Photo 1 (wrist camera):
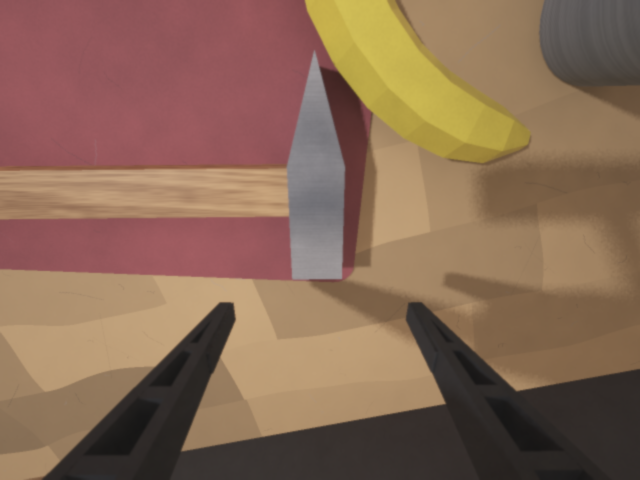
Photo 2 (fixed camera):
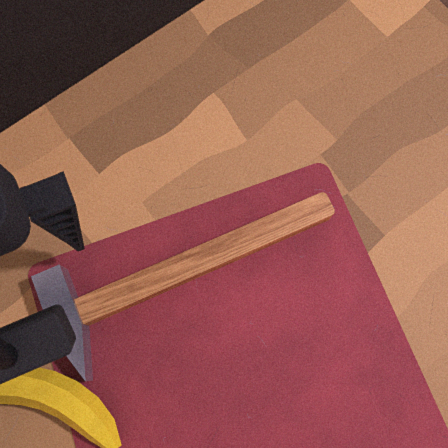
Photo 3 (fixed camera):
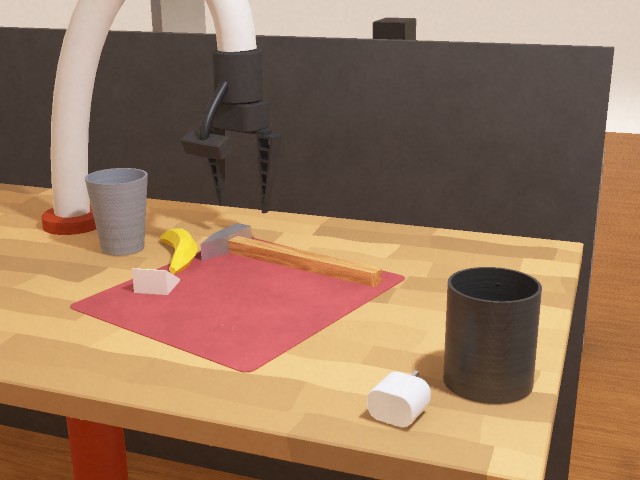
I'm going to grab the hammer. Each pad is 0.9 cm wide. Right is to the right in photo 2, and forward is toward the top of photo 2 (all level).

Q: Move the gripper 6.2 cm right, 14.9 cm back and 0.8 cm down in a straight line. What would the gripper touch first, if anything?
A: Nothing
